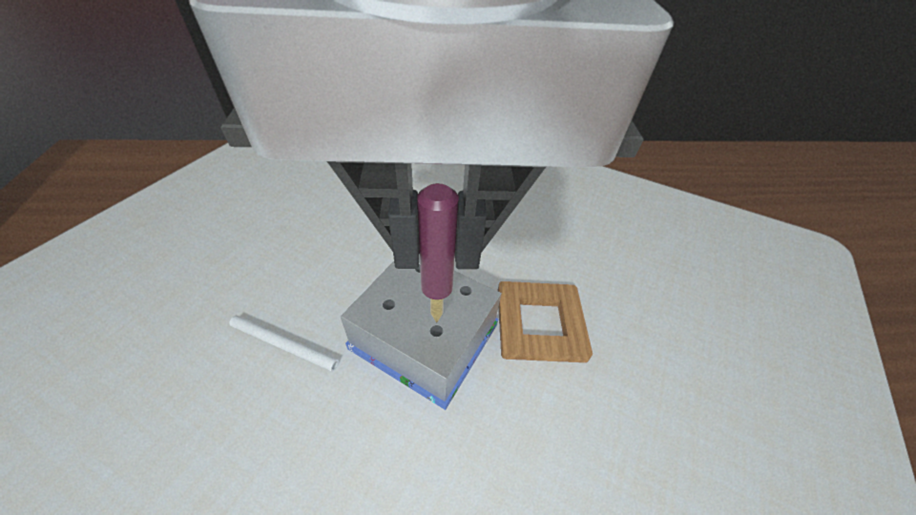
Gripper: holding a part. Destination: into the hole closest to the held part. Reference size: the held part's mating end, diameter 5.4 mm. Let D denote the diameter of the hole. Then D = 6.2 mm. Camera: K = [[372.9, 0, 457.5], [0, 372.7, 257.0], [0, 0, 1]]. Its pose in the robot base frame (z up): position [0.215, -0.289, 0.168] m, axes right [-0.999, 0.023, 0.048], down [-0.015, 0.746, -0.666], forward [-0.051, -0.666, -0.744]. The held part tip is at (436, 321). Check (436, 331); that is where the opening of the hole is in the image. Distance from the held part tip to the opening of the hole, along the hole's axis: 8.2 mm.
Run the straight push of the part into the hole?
Yes. It's lined up and straight, so guide it straight in.

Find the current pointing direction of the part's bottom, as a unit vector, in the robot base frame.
[0.00, 0.00, -1.00]

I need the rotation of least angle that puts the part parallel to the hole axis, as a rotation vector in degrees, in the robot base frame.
[0, 0, 0]

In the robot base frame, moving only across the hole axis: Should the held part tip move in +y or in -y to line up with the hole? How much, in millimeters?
0.3 mm -y

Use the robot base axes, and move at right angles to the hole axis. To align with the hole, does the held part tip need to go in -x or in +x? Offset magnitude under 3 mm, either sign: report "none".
none

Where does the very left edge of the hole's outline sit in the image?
(429, 331)

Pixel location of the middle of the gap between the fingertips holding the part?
(437, 255)

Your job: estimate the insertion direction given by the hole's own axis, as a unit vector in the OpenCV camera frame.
[-0.05, 0.67, 0.74]

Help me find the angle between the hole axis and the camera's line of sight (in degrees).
30.6

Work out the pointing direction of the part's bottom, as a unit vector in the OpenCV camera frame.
[-0.05, 0.67, 0.74]

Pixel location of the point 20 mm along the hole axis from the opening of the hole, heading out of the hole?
(436, 306)

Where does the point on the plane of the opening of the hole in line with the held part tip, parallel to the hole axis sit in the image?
(436, 331)

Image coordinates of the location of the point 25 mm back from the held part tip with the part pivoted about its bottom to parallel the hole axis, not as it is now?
(437, 288)

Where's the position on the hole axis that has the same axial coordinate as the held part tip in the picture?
(436, 321)
